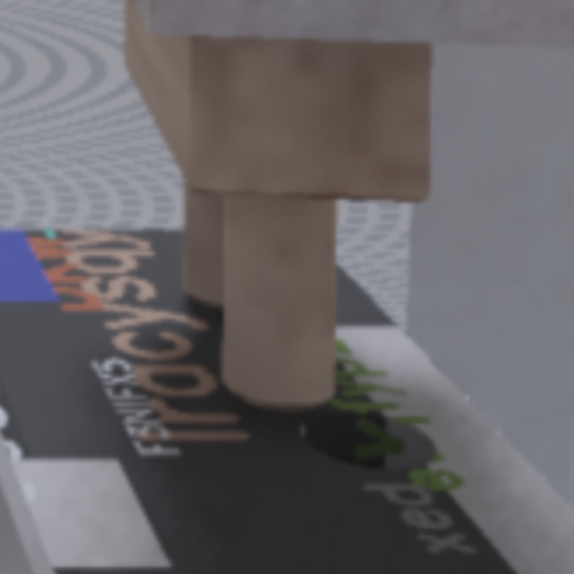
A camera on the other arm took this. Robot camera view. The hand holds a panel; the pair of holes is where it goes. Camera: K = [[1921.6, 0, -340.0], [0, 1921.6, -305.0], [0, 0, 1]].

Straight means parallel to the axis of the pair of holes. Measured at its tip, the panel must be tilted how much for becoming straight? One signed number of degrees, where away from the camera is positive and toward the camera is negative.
+3°
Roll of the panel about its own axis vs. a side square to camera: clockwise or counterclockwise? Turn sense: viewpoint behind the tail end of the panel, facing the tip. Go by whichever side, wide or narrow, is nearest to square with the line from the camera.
counterclockwise
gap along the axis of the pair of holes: 1 mm
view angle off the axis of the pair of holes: 67°
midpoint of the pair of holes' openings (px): (318, 376)
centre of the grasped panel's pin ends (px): (252, 343)
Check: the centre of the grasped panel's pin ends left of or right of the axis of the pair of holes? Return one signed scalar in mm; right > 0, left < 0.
-4
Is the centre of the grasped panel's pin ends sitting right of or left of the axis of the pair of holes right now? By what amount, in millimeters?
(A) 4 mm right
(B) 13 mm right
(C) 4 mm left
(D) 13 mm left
C
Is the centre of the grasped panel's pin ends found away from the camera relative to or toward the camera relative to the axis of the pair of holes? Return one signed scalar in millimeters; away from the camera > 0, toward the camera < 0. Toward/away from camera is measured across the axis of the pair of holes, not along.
2
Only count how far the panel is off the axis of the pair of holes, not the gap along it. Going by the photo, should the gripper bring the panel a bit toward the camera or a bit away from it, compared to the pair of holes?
A bit toward the camera, 2 mm.
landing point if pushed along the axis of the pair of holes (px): (252, 354)
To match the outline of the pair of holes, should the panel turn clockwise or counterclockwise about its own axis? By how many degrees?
7° counterclockwise
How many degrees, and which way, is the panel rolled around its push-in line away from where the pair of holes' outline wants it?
7° clockwise.
